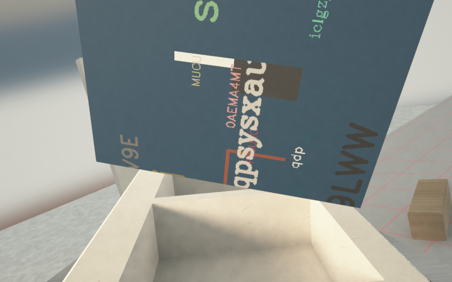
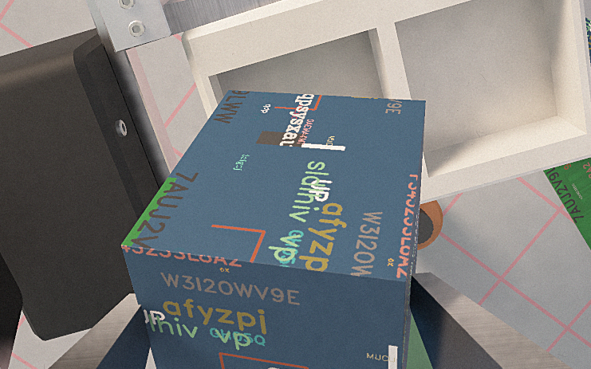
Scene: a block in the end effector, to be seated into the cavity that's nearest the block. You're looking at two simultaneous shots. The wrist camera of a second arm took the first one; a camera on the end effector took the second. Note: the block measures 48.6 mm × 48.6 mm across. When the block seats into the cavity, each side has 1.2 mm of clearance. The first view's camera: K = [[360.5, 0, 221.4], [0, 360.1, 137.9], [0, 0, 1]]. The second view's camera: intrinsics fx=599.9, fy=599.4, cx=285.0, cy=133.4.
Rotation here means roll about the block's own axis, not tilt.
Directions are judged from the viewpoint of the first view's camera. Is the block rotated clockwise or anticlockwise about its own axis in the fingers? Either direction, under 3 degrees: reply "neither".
neither
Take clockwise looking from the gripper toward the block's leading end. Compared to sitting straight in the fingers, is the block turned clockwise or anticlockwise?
anticlockwise
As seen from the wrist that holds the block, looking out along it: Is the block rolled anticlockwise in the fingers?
yes
